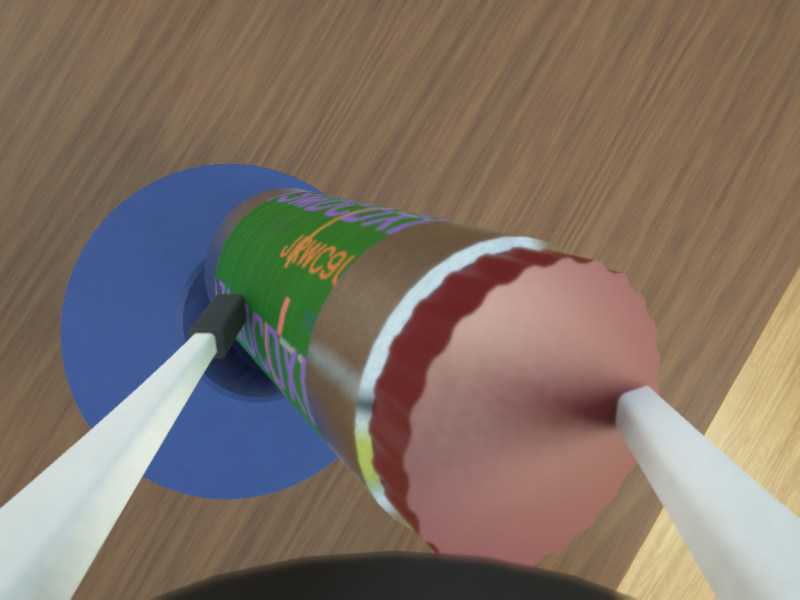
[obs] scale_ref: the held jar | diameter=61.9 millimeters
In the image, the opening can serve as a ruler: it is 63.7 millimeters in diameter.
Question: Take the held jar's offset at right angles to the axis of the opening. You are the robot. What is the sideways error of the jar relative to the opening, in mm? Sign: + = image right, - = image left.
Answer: +15.0 mm
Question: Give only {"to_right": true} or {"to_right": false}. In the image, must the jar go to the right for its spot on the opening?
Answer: {"to_right": false}
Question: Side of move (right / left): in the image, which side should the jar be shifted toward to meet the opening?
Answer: Left
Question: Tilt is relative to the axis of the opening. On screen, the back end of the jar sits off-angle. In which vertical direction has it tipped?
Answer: Down
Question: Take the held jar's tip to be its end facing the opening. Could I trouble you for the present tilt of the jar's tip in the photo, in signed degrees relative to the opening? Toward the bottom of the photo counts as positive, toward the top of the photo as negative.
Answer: -15°
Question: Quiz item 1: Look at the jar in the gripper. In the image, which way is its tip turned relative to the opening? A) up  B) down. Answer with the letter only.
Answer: A
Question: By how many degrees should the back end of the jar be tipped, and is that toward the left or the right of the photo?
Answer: 29°, toward the left.
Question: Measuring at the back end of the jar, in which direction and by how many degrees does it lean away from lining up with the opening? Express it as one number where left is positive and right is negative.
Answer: -29°
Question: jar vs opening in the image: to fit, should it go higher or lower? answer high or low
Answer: low
